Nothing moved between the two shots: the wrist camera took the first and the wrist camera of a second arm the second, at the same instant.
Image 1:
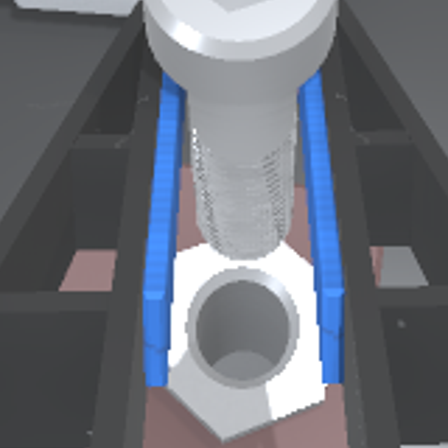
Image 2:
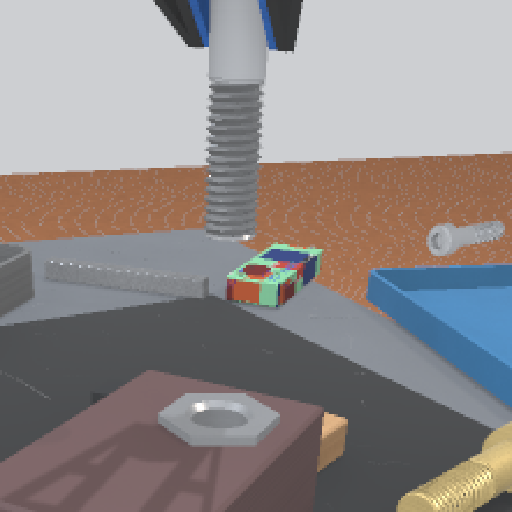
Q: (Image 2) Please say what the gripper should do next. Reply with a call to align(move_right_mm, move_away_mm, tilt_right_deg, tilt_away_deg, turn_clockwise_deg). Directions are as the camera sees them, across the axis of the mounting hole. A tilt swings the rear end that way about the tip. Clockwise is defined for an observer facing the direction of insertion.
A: align(-0.4, 0.0, 0, 0, 0)
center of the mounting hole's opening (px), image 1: [242, 325]
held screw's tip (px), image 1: [244, 215]
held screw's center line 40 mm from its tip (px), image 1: [241, 27]
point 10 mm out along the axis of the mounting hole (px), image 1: [242, 297]
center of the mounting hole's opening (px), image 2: [219, 413]
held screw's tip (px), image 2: [229, 235]
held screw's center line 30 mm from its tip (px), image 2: [238, 43]
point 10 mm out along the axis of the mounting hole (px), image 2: [221, 366]
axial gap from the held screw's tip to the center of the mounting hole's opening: 35 mm
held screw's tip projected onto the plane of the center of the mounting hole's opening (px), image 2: [221, 414]
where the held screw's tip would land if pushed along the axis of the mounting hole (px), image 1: [245, 325]
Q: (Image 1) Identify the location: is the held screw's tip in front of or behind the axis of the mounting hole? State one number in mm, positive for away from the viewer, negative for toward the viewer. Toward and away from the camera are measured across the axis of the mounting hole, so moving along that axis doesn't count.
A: 0
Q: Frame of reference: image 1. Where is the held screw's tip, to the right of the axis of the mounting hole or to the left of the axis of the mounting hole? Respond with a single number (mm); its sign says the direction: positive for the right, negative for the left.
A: 0
